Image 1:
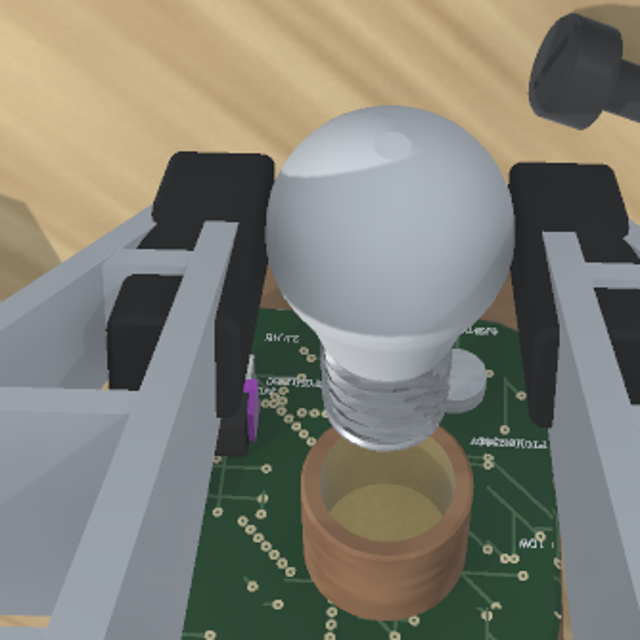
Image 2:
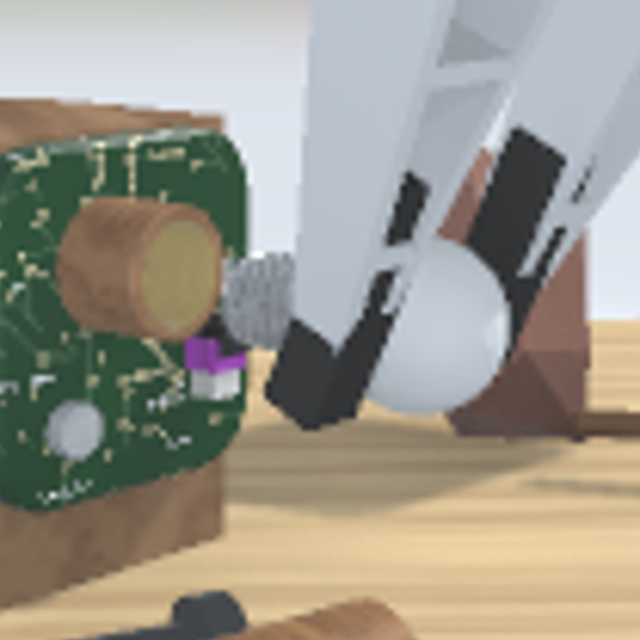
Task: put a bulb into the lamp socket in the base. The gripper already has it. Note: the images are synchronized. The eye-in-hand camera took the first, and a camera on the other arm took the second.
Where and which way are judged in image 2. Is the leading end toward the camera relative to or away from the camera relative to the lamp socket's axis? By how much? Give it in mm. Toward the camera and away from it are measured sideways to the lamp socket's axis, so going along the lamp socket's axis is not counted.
Away, 1 mm

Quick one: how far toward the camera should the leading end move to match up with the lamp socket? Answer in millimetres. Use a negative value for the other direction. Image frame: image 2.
1

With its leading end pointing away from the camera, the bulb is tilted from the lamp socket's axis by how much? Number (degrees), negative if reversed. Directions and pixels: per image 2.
0
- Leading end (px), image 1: (385,400)
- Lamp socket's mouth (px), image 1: (387,480)
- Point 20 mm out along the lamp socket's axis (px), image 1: (391,364)
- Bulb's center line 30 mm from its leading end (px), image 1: (391,189)
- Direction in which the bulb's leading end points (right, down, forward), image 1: [-0.02, 0.66, 0.75]
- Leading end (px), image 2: (253,298)
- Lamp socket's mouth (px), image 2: (180,274)
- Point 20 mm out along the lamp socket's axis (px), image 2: (304,293)
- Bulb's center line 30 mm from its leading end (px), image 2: (454,330)
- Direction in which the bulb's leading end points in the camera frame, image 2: [-0.79, -0.07, 0.61]
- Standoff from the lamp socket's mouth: 12 mm
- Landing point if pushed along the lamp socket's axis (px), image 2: (183,287)
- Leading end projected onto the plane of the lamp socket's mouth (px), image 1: (383,465)

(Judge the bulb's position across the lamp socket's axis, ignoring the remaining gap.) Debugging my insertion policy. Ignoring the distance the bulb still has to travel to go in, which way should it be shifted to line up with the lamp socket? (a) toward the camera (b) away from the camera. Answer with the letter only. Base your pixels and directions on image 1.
a

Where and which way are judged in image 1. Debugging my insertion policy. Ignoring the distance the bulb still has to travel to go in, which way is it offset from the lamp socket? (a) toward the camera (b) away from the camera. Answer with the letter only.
b
